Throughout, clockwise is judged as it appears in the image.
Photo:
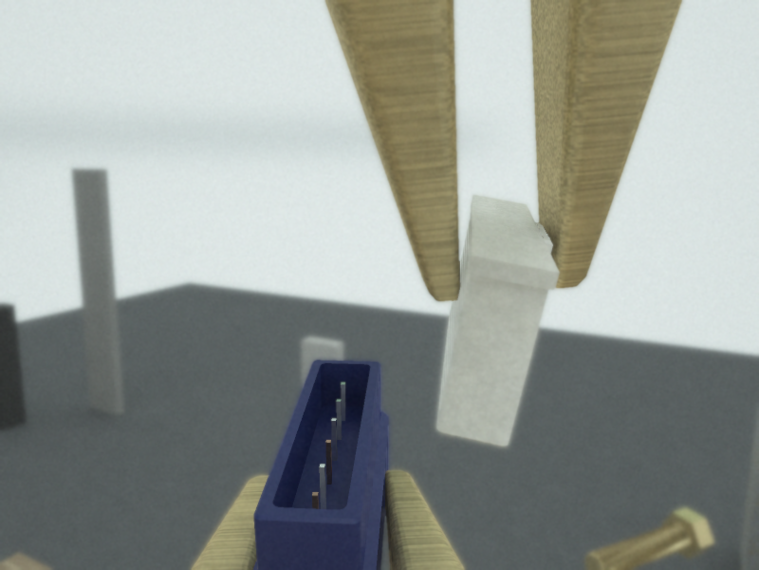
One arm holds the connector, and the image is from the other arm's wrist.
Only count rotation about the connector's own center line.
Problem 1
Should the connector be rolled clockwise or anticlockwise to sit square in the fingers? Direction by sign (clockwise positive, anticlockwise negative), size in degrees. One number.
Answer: -13
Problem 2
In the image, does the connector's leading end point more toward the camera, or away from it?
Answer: away
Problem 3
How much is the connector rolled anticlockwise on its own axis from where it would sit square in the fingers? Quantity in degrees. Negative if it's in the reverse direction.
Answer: -13
